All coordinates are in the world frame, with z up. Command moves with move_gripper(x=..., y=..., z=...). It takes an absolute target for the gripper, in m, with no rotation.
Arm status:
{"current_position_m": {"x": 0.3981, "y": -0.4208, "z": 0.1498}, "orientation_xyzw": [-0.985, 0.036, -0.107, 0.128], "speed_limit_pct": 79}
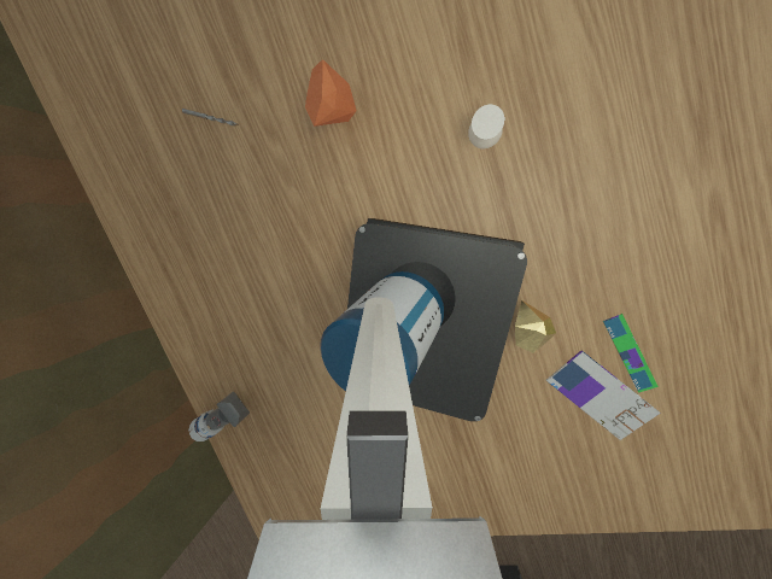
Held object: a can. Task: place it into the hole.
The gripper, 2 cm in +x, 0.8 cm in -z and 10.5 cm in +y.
move_gripper(x=0.4181, y=-0.3158, z=0.1418)
